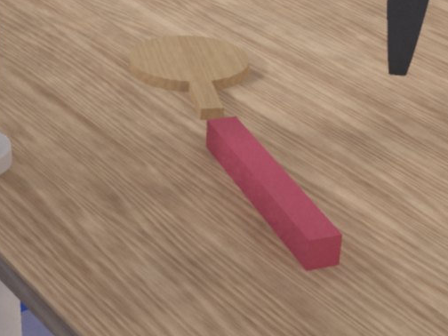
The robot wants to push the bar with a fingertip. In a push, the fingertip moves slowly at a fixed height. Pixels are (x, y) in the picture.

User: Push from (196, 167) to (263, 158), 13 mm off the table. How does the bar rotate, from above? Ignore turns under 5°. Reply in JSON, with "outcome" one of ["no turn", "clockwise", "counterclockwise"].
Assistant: {"outcome": "clockwise"}
